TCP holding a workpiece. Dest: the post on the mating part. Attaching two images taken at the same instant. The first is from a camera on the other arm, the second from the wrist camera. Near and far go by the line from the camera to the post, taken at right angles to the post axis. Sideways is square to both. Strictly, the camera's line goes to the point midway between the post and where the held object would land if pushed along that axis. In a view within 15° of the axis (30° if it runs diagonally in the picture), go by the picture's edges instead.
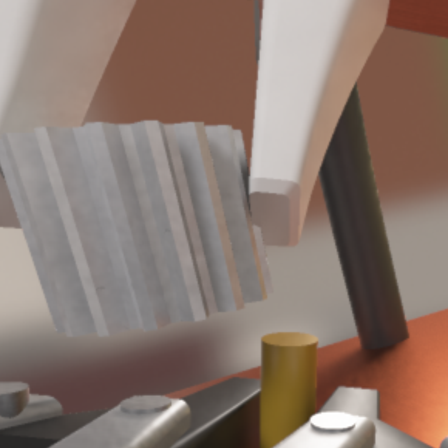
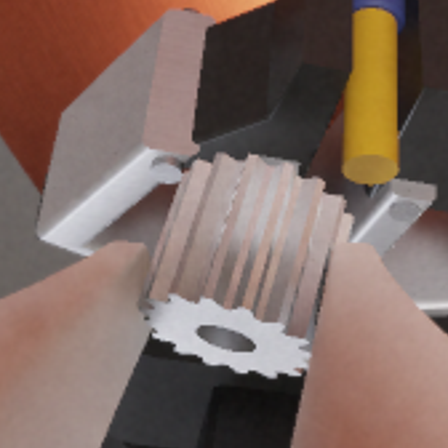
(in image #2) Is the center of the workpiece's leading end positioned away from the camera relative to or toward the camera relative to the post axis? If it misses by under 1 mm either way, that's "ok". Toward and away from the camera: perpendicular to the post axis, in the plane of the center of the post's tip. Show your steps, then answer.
Image #2: leading end at (266, 203), post at (370, 169)
Image #1: leading end at (174, 307), post at (290, 338)
Let g be the gap along the axis, d the offset away from image #2's camera, and s the offset to the right in image #2
s ≈ -12.9 mm
In image #2 it looks 4.4 mm out along the axis: 0.84 g + 0.54 d + 0.03 s = 4.4
In image #1 it looks 3.5 mm out along the axis: 0.97 g - 0.26 d - 0.02 s = 3.5
Solving: g = 4.0 mm, d = 2.6 mm
Final answer: Away
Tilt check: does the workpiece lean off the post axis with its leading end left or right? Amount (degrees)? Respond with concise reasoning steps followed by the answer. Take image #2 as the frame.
Leading end at (266, 203)
10 mm back along its center line: (245, 273)
If it were straight, that would be at (261, 275)
The difference has a component of 16.5 px left
At about 8.22 px/mm, that's 16.5 / 8.22 = 2.0 mm
Its rear end leans asin(2.0 / 10) = 12° that way, so its leading end points right
Final answer: 12° right
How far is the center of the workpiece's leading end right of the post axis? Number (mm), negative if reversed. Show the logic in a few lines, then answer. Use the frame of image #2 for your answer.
Leading end at (266, 203), post at (370, 169)
Gap along the axis ≈ 4.1 mm
Pushed straight on, it lands at (268, 176)
Its miss has a component of 101.3 px left
Scale that way ≈ 7.87 px/mm
Offset = 101.3 / 7.87 = 12.9 mm
Final answer: -12.9
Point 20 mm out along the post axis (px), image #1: (293, 179)
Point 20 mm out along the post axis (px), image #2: (369, 315)
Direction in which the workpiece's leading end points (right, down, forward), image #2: [0.20, -0.84, 0.51]
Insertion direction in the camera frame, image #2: [0.00, -0.85, 0.52]
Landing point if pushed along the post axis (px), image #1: (175, 340)
